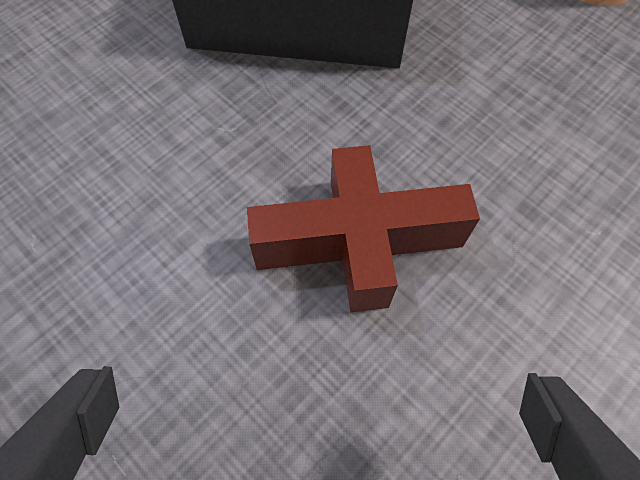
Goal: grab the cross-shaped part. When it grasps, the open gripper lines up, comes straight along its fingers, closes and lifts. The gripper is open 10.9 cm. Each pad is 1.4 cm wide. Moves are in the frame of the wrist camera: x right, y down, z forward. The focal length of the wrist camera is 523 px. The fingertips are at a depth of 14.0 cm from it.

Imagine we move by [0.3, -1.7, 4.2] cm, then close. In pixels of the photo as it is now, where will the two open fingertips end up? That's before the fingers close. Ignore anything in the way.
[172, 304] and [485, 309]

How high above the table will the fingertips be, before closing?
2.7 cm

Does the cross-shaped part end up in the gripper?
No

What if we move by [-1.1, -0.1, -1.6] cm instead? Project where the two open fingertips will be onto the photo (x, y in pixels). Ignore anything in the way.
[44, 399] and [502, 406]

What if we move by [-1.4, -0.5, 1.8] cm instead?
[93, 352] and [452, 358]

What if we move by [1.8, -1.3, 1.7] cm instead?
[198, 328] and [561, 334]
